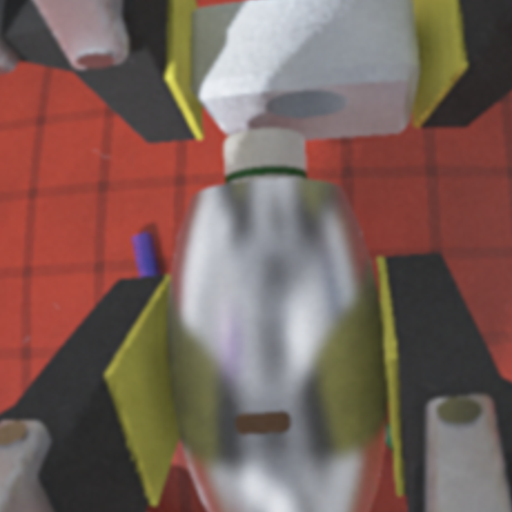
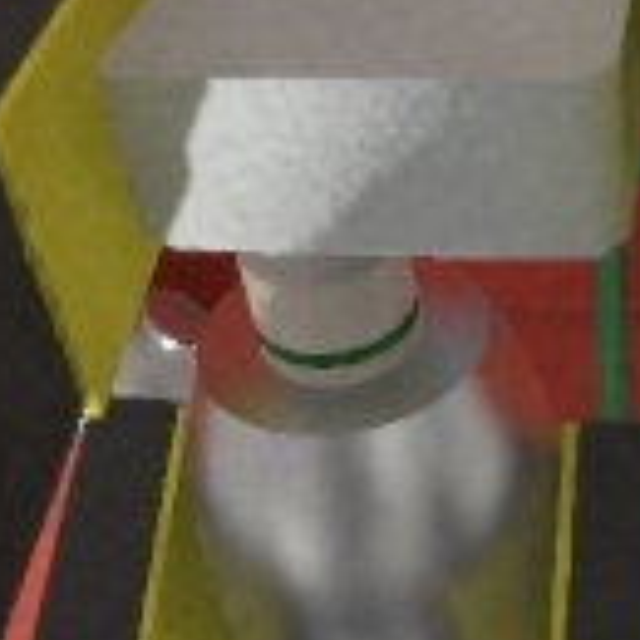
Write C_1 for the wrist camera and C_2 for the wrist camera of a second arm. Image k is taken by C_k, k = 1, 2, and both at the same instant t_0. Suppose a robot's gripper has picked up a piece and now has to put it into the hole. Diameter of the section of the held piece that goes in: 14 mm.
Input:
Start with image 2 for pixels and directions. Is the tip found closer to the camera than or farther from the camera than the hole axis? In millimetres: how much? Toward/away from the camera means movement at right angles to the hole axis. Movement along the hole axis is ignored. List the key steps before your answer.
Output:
Image 2: tip at (319, 238), hole at (399, 189)
Image 1: tip at (264, 139), hole at (307, 104)
Let g be the gap along the axis, d the offset away from image 2's camera, and s the offset to the right in image 2
s ≈ -7.0 mm
In image 2 it looks 2.8 mm out along the axis: 0.84 g - 0.54 d - 0.02 s = 2.8
In image 1 it looks 5.6 mm out along the axis: 0.94 g + 0.32 d + 0.09 s = 5.6
Solving: g = 5.4 mm, d = 3.5 mm
Answer: farther, 3.5 mm
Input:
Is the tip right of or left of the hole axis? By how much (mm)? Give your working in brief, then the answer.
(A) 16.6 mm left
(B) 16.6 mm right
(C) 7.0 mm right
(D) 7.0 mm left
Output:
Tip at (319, 238), hole at (399, 189)
Gap along the axis ≈ 5.4 mm
Pushed straight in, it lands at (307, 183)
Its miss has a component of 88.6 px left
Scale that way ≈ 12.57 px/mm
Offset = 88.6 / 12.57 = 7.0 mm
Answer: D
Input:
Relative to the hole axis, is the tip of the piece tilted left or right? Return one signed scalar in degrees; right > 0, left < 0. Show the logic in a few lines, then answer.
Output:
Tip at (319, 238)
50 mm back along its center line: (416, 621)
If it were straight, that would be at (416, 621)
The difference has a component of 0.0 px right
At about 9.58 px/mm, that's 0.0 / 9.58 = 0.0 mm
Its back end leans asin(0.0 / 50) = 0° that way
Answer: 0
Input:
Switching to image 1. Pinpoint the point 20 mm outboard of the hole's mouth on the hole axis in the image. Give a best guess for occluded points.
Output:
(313, 217)
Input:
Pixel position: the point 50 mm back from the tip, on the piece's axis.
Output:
(283, 431)
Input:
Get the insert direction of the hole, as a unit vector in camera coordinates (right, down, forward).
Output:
[-0.07, -1.00, -0.02]
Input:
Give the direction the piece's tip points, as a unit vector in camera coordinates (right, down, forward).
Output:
[-0.07, -1.00, -0.02]
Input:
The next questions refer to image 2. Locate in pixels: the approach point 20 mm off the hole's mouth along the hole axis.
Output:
(435, 380)
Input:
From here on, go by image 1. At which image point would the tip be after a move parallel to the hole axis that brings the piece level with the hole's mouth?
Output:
(263, 110)
